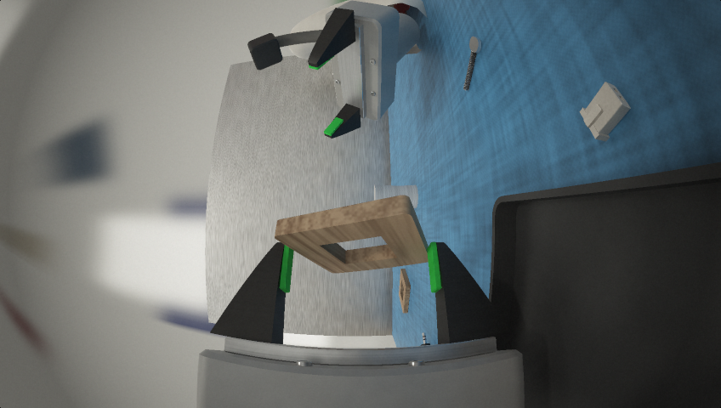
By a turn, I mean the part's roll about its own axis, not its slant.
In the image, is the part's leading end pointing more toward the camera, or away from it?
away
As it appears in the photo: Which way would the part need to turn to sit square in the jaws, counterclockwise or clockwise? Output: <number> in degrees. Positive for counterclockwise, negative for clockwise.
-21.1
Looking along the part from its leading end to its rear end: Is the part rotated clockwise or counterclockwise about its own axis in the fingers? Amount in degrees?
21.1 deg clockwise
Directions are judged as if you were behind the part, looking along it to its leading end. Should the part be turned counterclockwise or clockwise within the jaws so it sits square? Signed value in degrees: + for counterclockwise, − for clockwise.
-21.1
